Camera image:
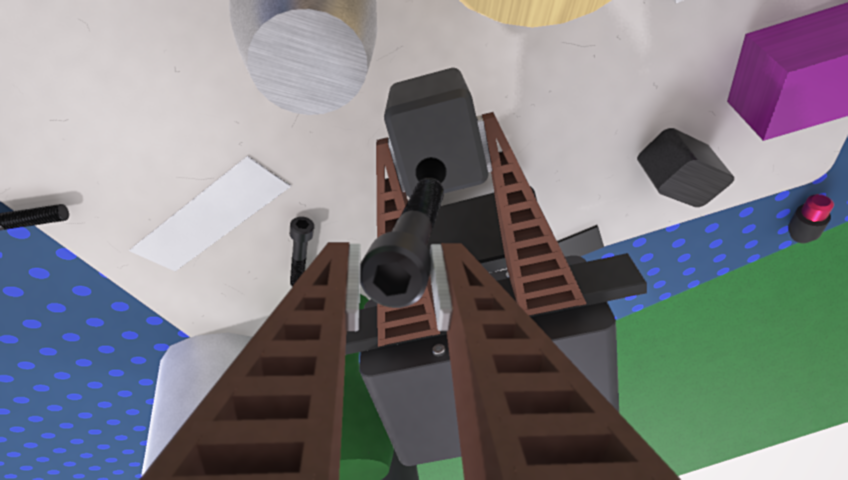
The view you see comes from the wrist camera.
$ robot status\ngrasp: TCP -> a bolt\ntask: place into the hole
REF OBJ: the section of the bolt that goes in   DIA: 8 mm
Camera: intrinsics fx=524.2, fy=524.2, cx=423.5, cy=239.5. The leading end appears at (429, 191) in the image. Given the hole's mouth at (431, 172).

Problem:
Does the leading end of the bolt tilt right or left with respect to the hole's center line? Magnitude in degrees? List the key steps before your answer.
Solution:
Leading end at (429, 191)
50 mm back along its center line: (392, 277)
If it were straight, that would be at (436, 296)
The difference has a component of 42.4 px left
At about 5.64 px/mm, that's 42.4 / 5.64 = 7.5 mm
Its back end leans asin(7.5 / 50) = 9° that way, so its leading end points right
So: 9° right
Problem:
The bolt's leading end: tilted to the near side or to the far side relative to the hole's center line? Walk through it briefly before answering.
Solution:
Leading end at (429, 191)
50 mm back along its center line: (392, 277)
If it were straight, that would be at (436, 296)
The difference has a component of 19.3 px to the near side
At about 4.8 px/mm, that's 19.3 / 4.8 = 4.0 mm
Its back end leans asin(4.0 / 50) = 5° that way, so its leading end points to the far side
So: Far side
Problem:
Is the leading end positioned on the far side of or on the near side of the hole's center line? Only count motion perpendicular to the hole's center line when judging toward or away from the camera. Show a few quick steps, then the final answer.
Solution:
Leading end at (429, 191), hole at (431, 172)
Gap along the axis ≈ 20.9 mm
Pushed straight in, it lands at (427, 165)
Its miss has a component of 7.0 px to the near side
Scale that way ≈ 3.18 px/mm
Offset = 7.0 / 3.18 = 2.2 mm
So: Near side
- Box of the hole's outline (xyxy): [415, 157, 446, 186]
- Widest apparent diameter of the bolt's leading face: 29 px
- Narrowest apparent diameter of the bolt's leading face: 27 px
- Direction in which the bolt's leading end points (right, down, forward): [0.14, -0.39, 0.91]
